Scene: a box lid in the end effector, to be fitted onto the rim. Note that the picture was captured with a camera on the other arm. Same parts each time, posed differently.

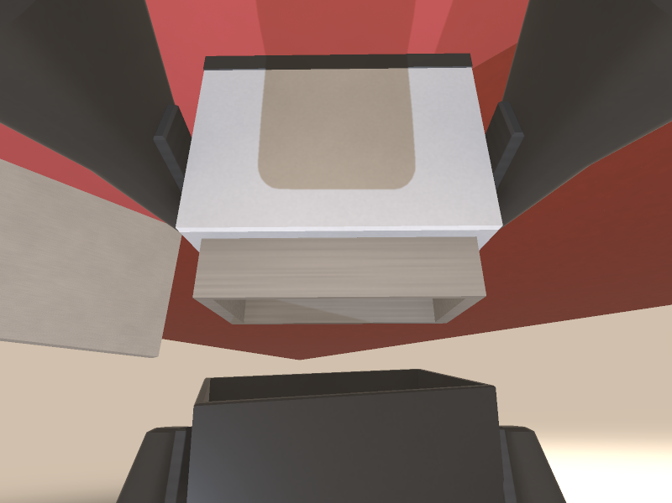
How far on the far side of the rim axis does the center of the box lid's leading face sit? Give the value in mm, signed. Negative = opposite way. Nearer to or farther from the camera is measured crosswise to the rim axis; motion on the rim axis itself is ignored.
8
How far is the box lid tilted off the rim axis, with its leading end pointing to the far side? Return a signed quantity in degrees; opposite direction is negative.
-10
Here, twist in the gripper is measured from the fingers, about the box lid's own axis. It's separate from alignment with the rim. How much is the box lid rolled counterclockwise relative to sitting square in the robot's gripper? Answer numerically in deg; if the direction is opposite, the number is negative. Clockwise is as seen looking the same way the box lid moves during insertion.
-17
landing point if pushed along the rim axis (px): (338, 319)
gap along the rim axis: 14 mm

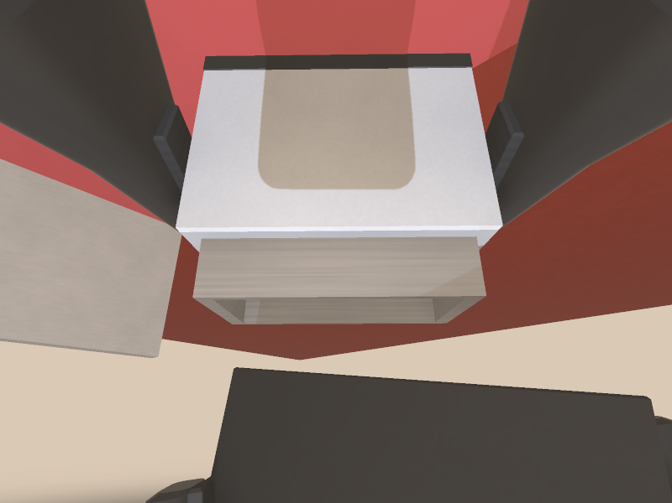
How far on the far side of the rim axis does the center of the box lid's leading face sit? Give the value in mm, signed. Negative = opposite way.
-9
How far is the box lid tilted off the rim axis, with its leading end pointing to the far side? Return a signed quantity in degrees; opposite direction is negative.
2
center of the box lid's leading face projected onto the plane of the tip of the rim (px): (410, 300)
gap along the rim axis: 15 mm

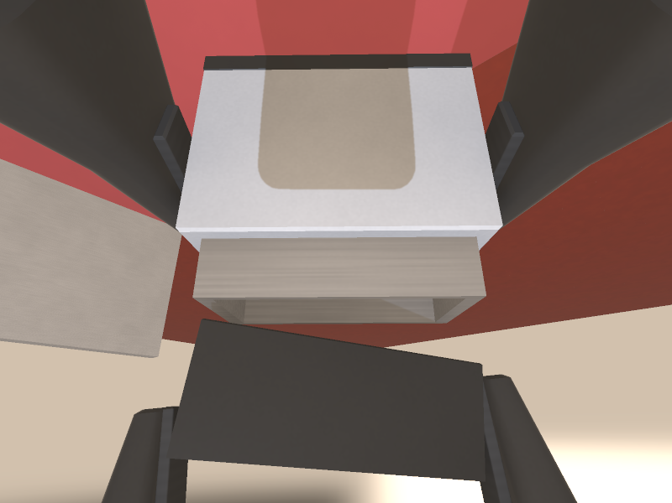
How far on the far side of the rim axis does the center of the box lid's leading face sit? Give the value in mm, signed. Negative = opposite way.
9
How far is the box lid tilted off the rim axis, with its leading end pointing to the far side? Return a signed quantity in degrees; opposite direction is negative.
-1
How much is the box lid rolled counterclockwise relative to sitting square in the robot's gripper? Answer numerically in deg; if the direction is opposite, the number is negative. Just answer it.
-17
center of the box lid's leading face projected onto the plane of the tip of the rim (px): (333, 321)
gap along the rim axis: 6 mm

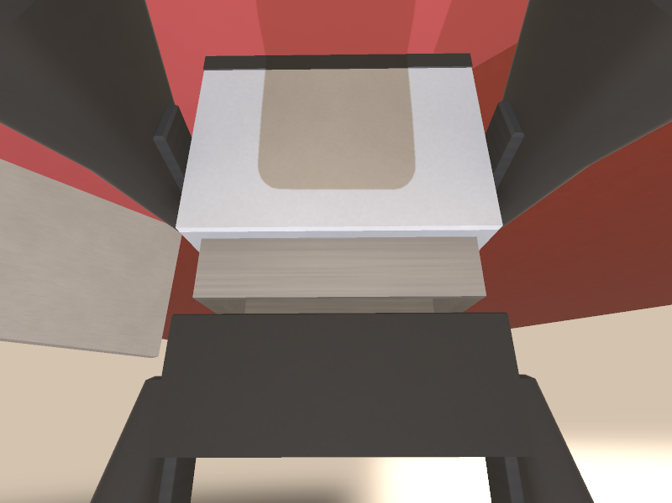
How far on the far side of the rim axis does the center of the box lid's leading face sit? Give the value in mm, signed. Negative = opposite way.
0
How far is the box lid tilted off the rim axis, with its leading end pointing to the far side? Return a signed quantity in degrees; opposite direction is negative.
0
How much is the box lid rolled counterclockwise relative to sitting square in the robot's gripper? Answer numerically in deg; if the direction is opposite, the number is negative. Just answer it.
0
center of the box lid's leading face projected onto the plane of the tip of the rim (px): (339, 312)
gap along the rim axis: 3 mm

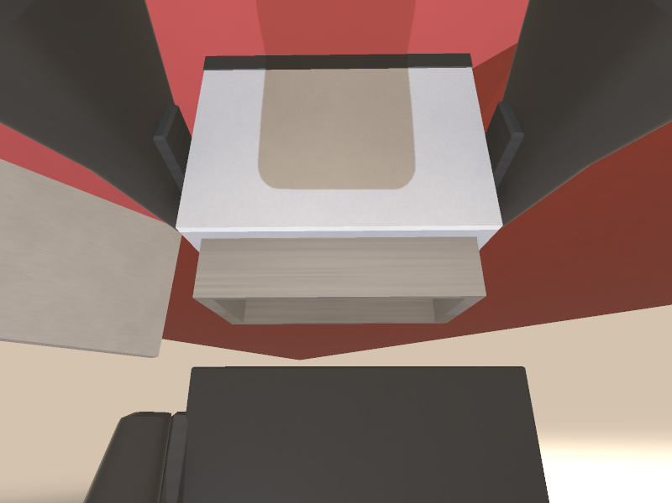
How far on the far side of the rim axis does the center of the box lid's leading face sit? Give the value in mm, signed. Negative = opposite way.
2
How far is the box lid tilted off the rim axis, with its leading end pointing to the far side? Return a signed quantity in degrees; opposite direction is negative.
-2
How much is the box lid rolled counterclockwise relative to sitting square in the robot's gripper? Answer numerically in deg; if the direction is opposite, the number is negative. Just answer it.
20
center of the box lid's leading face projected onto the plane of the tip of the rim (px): (350, 314)
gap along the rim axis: 12 mm

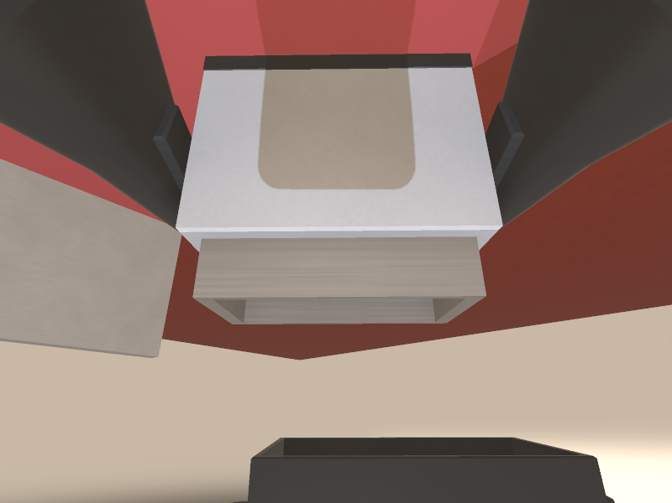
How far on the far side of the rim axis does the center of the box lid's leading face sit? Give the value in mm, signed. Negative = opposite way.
9
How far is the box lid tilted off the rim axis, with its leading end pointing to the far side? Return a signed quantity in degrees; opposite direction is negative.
0
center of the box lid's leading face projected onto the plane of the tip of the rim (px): (398, 319)
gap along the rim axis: 26 mm

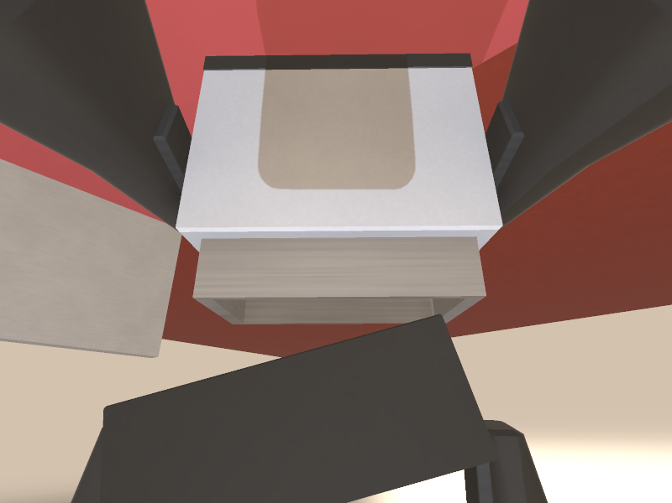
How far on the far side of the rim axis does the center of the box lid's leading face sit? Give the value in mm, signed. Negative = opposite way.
1
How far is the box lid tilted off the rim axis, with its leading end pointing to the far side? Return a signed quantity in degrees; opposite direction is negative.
6
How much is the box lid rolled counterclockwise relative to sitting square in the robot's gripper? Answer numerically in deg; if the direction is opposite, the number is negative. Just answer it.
1
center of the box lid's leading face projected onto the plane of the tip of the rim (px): (295, 313)
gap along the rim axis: 12 mm

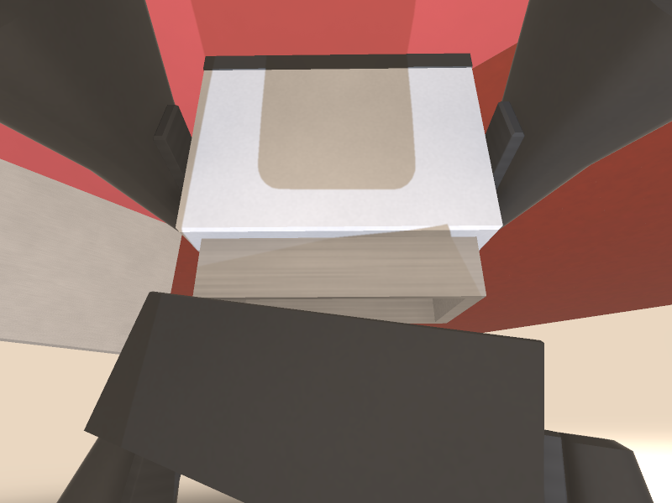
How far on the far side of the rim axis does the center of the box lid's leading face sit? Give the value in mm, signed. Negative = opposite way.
-16
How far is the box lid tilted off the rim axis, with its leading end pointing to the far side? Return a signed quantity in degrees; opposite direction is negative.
2
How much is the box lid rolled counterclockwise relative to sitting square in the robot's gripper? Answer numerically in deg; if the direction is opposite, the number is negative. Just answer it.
0
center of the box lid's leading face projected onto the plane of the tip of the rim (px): (337, 293)
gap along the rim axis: 8 mm
